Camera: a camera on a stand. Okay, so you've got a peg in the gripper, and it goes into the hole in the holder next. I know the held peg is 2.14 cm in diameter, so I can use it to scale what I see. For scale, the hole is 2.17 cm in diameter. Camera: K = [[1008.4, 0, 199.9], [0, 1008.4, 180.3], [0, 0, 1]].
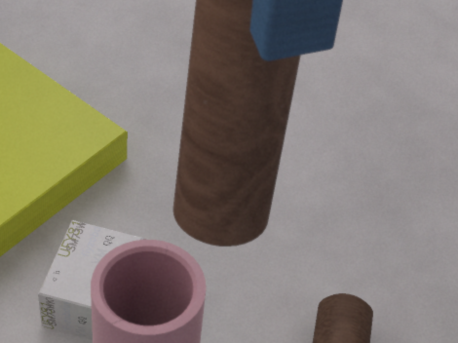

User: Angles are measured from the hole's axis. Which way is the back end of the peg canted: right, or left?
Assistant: It's canted right.

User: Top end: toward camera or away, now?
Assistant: away

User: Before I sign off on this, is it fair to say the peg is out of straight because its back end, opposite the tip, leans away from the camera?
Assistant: Yes

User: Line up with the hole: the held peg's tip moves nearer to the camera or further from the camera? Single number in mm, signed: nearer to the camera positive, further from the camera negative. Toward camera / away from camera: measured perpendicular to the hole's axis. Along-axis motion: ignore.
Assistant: +3

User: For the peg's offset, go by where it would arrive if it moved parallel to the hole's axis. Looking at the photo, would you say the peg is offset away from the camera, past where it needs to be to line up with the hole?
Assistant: Yes
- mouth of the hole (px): (148, 285)
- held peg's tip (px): (219, 219)
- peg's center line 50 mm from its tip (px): (248, 28)
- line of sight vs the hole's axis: 35°

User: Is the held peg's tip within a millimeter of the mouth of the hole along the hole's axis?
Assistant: no
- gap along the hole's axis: 24 mm
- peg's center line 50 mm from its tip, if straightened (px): (239, 52)
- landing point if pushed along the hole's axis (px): (212, 280)
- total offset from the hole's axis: 16 mm
